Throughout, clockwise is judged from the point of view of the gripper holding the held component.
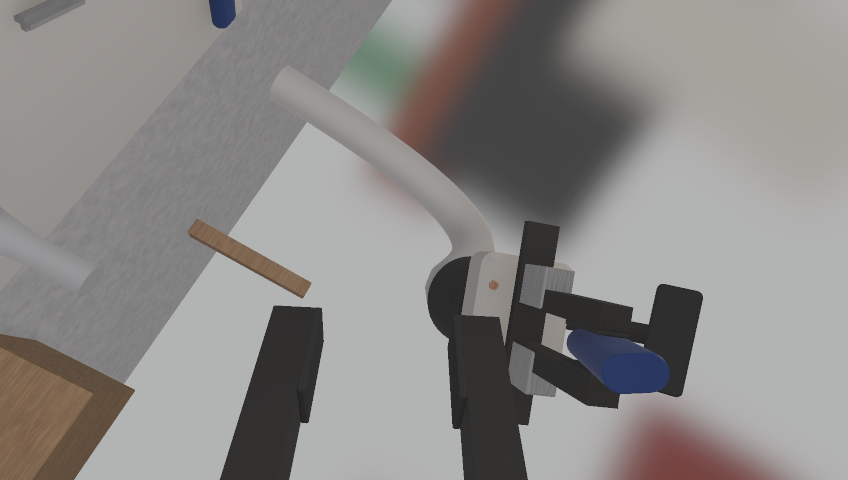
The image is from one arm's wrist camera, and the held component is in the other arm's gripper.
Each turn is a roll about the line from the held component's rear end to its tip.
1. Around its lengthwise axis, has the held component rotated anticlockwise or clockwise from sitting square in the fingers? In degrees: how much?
13° clockwise
